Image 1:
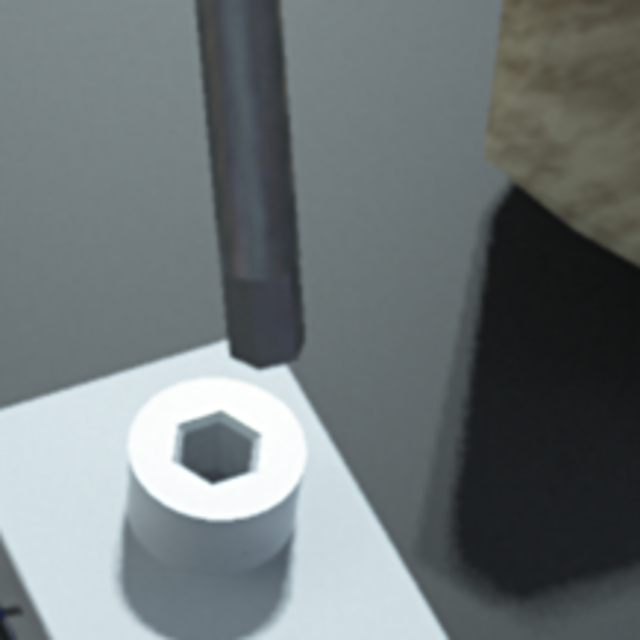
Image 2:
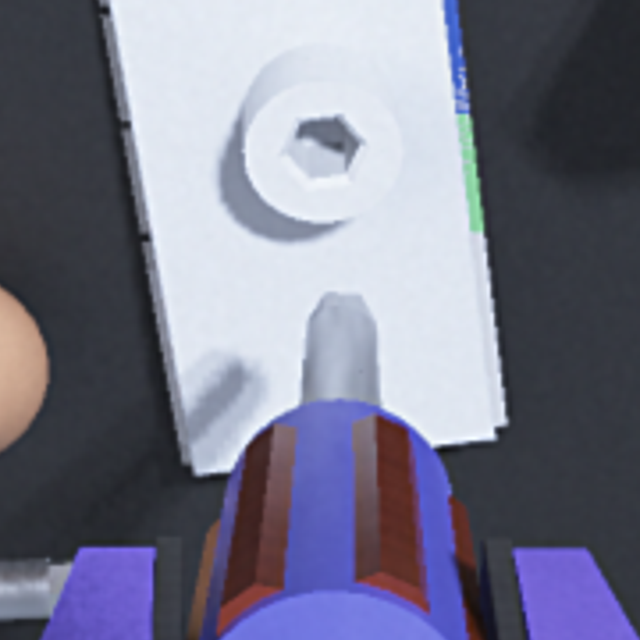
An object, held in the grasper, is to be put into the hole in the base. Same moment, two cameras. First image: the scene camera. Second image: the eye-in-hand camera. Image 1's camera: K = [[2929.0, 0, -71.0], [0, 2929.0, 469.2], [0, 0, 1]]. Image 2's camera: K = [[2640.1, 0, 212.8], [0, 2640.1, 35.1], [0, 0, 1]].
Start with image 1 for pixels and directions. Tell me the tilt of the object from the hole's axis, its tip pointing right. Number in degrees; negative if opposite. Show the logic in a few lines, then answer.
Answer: Tip at [267, 352]
30 mm back along its center line: [242, 58]
If it were straight, that would be at [295, 124]
The difference has a component of 59.9 px left
At about 11.87 px/mm, that's 59.9 / 11.87 = 5.0 mm
Its tail end leans asin(5.0 / 30) = 10° that way, so its tip points right
Answer: 10
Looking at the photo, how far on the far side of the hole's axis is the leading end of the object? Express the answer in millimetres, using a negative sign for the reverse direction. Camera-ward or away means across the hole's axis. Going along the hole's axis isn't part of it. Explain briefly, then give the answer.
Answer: Image 1: tip at [267, 352], hole at [217, 447]
Image 2: tip at [341, 322], hole at [323, 152]
Let g be the gap along the axis, d the offset away from image 1's camera, and s the offset to the right in image 1
s ≈ 3.8 mm
In image 1 it looks 9.1 mm out along the axis: 0.61 g + 0.79 d - 0.01 s = 9.1
In image 2 it looks 17.5 mm out along the axis: 0.46 g - 0.8 d + 0.39 s = 17.5
Solving: g = 23.4 mm, d = -6.5 mm
Answer: -6.5
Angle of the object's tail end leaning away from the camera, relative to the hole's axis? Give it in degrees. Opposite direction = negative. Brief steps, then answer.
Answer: If it were straight, the object would be seen about 40° from end-on
It's seen about 58° from end-on
Its tail end leans 58 - 40 = 18° away from the camera, so its tip points toward the camera
Answer: 18
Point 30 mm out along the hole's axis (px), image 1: [237, 247]
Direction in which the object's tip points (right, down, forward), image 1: [0.14, 0.82, 0.56]
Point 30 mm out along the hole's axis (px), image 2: [334, 291]
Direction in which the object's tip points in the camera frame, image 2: [0.05, -0.09, 0.99]
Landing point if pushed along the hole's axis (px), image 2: [332, 212]
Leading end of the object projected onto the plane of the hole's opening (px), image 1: [249, 504]
